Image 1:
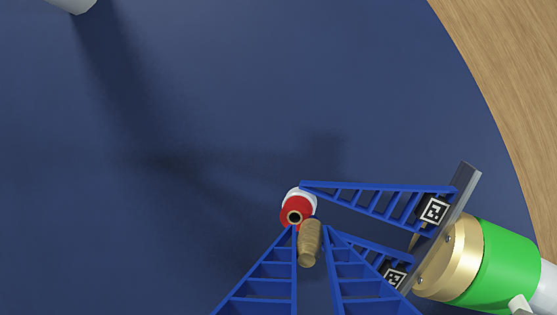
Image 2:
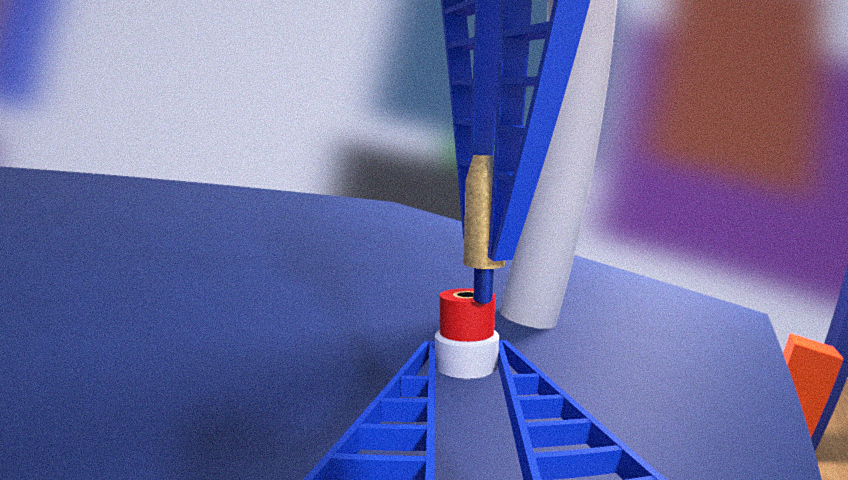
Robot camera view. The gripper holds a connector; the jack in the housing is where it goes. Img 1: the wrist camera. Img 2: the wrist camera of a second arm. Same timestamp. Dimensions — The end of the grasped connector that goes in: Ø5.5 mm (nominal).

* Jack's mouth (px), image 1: (294, 217)
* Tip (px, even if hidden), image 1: (312, 219)
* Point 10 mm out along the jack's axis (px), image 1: (291, 225)
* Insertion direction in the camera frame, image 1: [0.20, -0.23, 0.95]
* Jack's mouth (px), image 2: (467, 294)
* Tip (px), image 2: (482, 301)
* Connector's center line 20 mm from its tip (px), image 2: (485, 231)
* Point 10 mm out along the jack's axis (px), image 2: (467, 262)
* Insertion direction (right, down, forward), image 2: [0.00, 0.99, 0.13]
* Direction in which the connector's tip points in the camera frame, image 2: [-0.01, 0.98, 0.17]
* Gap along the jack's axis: 0.2 mm
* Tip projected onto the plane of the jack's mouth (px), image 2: (482, 302)
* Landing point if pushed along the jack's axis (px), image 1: (313, 218)
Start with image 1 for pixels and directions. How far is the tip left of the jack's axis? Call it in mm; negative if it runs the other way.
-9.6
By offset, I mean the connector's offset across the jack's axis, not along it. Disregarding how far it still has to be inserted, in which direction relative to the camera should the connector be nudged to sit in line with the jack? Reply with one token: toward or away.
away
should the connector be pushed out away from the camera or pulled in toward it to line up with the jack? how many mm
pushed out away from the camera, 2.7 mm
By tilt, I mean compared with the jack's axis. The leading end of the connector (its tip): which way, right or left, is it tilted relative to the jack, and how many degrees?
Left, 3°
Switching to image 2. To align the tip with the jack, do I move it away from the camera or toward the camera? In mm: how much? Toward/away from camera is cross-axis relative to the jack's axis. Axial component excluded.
8.9 mm away
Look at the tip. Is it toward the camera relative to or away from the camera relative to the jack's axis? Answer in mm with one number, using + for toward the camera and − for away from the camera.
8.9
